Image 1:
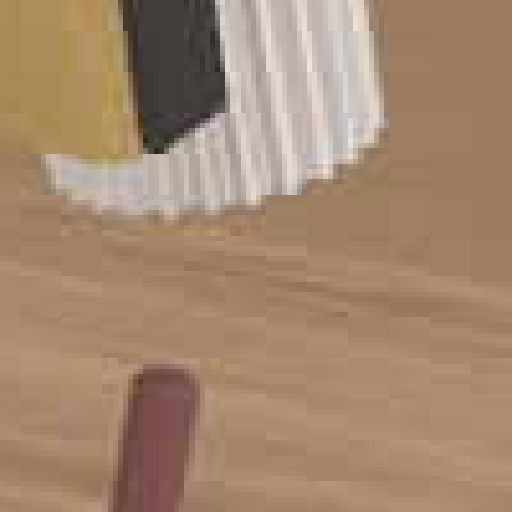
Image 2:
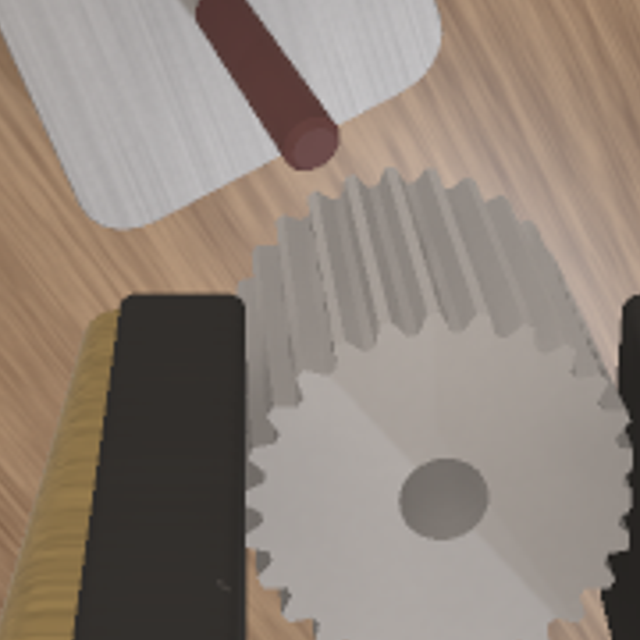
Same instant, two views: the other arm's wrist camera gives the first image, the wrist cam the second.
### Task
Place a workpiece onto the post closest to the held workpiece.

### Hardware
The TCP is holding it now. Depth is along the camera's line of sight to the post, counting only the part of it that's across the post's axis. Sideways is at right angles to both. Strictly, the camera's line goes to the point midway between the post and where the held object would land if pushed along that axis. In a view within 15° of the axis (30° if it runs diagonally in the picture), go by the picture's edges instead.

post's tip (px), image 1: [168, 376]
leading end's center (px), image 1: [216, 141]
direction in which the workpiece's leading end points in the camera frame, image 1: [0.12, 0.92, 0.37]
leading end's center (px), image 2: [399, 325]
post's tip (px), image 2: [315, 148]
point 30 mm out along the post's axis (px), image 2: [500, 420]
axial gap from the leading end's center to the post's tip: 18.5 mm
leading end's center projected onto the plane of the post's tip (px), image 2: [298, 170]
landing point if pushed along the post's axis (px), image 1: [173, 387]

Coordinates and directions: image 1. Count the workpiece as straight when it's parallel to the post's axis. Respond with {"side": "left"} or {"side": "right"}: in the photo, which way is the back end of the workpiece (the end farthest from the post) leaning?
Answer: {"side": "left"}

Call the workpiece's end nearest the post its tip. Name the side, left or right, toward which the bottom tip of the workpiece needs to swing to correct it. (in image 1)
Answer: left

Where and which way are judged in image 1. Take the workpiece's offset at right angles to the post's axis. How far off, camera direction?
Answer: 2.1 mm too close to the camera.

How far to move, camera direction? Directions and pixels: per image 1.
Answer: 2.1 mm away from the camera.

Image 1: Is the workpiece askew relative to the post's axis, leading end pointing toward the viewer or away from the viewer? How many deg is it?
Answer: 9° away

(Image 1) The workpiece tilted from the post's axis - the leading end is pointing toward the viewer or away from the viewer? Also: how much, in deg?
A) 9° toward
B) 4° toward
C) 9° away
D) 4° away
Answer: C

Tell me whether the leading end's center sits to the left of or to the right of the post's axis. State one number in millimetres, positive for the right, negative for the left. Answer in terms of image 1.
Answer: 0.6
